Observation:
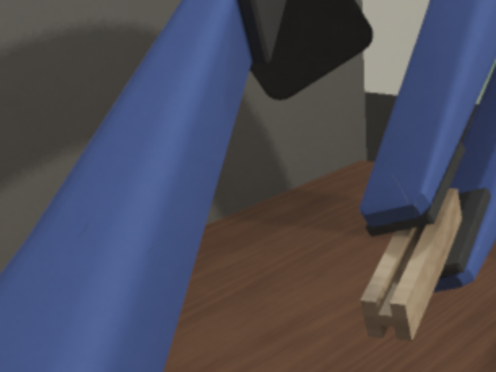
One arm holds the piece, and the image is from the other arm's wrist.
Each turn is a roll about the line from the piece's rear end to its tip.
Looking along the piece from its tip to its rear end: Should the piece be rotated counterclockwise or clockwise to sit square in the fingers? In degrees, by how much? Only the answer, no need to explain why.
counterclockwise, 19°

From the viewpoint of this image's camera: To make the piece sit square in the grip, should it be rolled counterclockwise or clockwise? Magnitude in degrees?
counterclockwise, 19°

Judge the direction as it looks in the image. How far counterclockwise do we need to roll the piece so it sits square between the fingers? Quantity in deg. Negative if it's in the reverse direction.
+19
